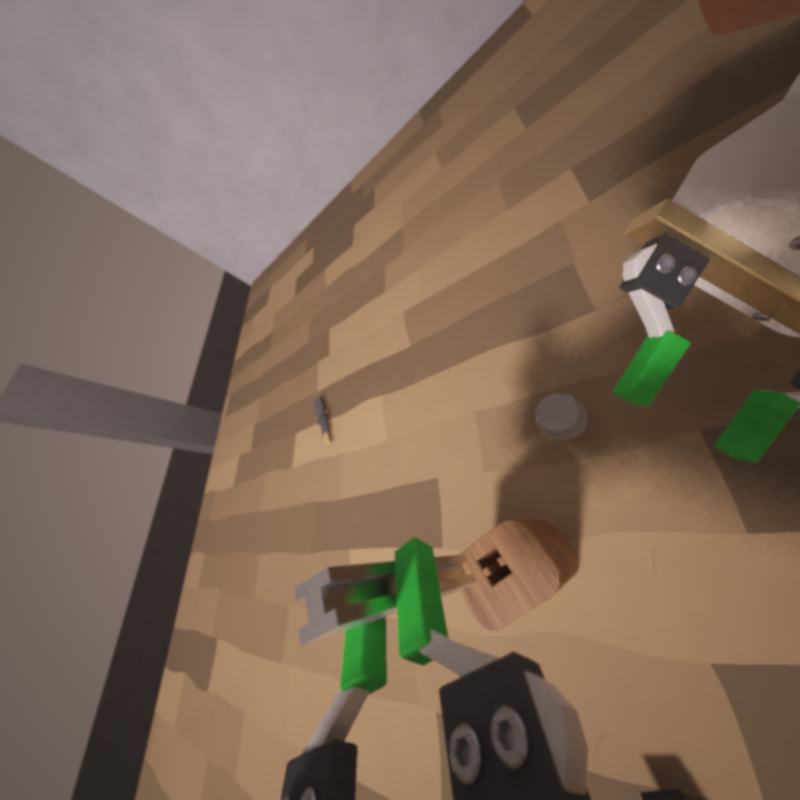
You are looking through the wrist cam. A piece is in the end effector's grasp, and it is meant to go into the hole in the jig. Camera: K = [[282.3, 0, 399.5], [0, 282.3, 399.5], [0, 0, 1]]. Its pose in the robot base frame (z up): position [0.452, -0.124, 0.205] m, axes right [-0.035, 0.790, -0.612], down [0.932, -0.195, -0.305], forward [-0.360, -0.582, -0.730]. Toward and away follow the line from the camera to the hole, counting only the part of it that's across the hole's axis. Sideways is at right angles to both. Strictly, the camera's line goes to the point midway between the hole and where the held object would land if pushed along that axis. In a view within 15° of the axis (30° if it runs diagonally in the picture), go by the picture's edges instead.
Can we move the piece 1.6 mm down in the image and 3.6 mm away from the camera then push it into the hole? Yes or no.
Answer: No. That move goes the wrong way. Tilt the piece's back end 6° away from the camera, pivoting on its leading end. Turn it 7° counterclockwise, as seen from its back end. Move the piece 1.6 mm down in the image and 3.6 mm toward the camera. Then slide it straight in.
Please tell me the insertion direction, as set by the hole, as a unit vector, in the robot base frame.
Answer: [0.00, 0.00, -1.00]
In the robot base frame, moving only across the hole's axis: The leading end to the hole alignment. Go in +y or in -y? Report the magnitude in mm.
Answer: +y, 4.0 mm
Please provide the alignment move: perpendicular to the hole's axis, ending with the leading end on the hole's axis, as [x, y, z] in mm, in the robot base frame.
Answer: [0.1, 4.0, 0.0]
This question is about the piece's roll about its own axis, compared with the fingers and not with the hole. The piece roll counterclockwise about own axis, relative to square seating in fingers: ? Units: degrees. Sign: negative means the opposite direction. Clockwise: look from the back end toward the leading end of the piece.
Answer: -3
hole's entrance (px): (493, 566)
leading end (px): (459, 572)
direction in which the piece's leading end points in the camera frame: [0.54, 0.38, 0.75]
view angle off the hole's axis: 23°
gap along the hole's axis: 27.3 mm
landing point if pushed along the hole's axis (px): (485, 564)
